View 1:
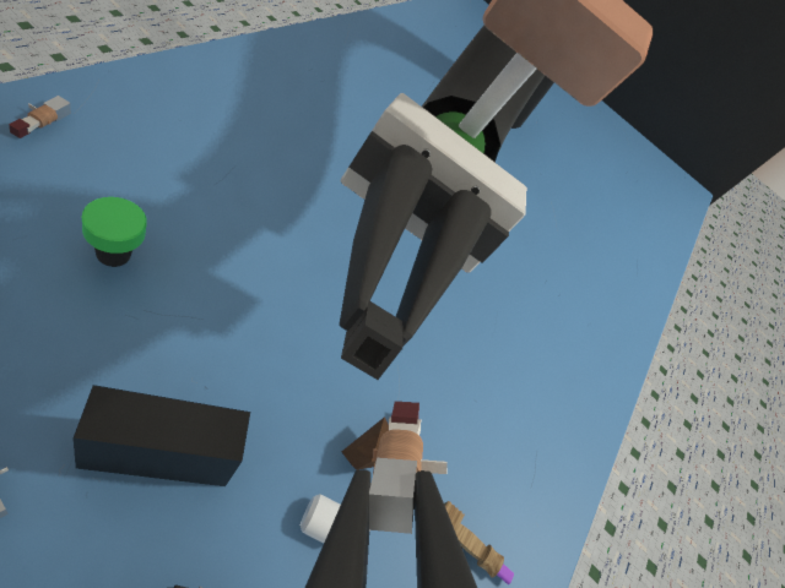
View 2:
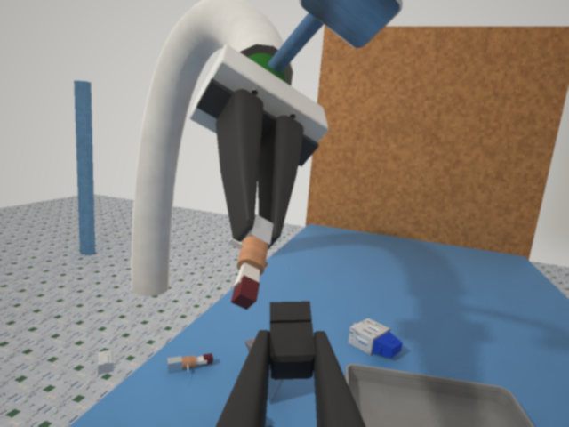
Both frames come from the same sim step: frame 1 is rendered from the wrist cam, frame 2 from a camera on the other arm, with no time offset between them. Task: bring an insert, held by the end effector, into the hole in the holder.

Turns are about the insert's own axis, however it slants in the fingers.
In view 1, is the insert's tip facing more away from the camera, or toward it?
away
